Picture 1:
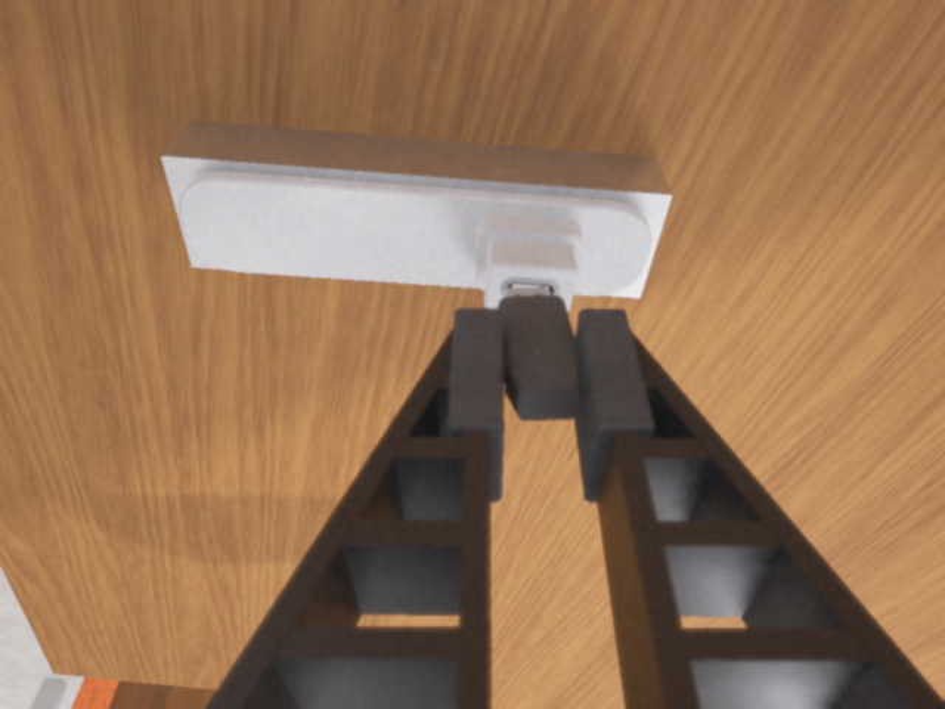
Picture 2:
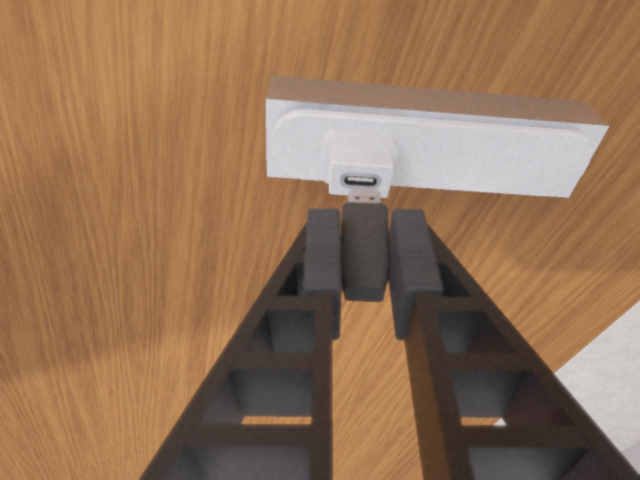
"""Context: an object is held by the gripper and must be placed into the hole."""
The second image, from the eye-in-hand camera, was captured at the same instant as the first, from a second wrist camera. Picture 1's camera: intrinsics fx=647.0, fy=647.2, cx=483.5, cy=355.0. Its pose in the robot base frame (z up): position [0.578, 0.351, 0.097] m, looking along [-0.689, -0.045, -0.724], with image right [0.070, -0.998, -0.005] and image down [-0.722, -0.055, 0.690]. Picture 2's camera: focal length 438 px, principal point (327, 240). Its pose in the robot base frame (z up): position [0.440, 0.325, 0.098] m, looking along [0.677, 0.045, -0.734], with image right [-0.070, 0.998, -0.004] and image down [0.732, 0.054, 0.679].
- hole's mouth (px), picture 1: (530, 289)
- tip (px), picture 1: (526, 292)
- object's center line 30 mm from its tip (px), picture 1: (547, 399)
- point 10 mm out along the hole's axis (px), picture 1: (533, 325)
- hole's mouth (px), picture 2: (360, 181)
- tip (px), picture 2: (364, 192)
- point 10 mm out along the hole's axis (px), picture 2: (362, 204)
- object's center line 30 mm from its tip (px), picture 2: (364, 290)
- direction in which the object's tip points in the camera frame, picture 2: [0.05, -0.78, 0.63]
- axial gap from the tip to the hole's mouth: 2.8 mm
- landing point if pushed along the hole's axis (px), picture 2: (363, 186)
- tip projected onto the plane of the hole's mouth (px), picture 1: (525, 282)
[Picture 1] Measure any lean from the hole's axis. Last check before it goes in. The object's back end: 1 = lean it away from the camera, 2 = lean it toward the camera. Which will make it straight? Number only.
1
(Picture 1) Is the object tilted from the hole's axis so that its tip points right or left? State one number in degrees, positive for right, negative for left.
-4
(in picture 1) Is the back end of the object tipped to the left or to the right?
right
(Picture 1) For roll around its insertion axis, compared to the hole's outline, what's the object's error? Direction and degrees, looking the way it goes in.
Counterclockwise 5°
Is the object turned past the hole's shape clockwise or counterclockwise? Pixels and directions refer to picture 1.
counterclockwise
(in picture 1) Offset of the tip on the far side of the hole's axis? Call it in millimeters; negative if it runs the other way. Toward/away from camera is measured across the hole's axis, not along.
-1.7
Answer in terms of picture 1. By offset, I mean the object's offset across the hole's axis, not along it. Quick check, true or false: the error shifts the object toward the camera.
True
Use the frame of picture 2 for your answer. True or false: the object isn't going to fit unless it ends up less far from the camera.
True
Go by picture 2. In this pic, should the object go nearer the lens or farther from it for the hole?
Nearer
